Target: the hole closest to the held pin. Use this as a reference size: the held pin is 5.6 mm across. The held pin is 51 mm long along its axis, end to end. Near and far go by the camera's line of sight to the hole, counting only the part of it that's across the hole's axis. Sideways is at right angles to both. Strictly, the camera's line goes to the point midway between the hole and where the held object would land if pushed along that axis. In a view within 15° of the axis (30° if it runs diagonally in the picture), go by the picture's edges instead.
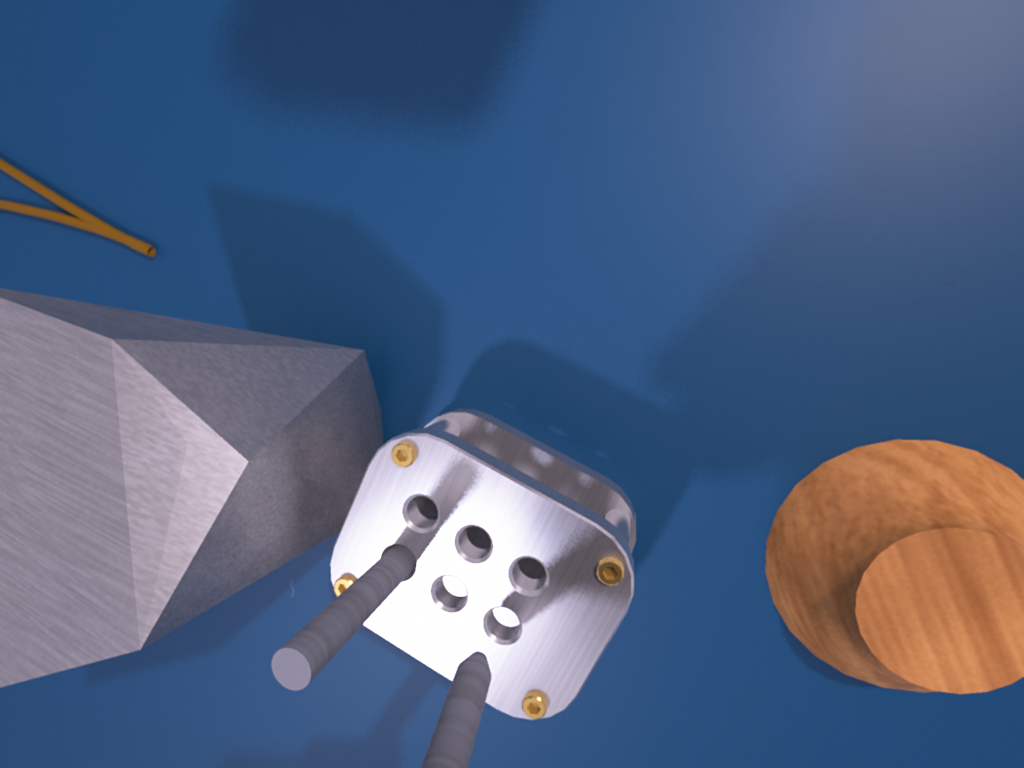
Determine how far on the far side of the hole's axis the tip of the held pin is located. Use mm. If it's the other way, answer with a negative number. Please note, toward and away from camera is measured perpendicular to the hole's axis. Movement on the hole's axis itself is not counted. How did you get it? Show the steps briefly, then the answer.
Leading end at (479, 658), hole at (502, 625)
Gap along the axis ≈ 6.6 mm
Pushed straight in, it lands at (490, 634)
Its miss has a component of 13.5 px further from the camera
Scale that way ≈ 5.21 px/mm
Offset = 13.5 / 5.21 = 2.6 mm
So: 2.6

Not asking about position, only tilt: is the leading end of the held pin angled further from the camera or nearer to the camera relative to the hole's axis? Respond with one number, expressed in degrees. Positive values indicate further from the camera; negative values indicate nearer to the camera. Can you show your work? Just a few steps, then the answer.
If it were straight, the held pin would be seen about 38° from end-on
It's seen about 43° from end-on
Its back end leans 43 - 38 = 5° further from the camera, so its leading end points nearer to the camera
So: -5

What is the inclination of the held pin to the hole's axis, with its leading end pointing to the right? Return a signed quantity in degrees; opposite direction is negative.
-6

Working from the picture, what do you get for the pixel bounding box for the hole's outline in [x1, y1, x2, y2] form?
[485, 609, 518, 642]

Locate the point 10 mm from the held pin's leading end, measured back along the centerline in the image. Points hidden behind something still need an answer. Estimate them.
(462, 709)

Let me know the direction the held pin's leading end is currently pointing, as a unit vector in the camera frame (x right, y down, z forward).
[0.17, -0.24, 0.96]
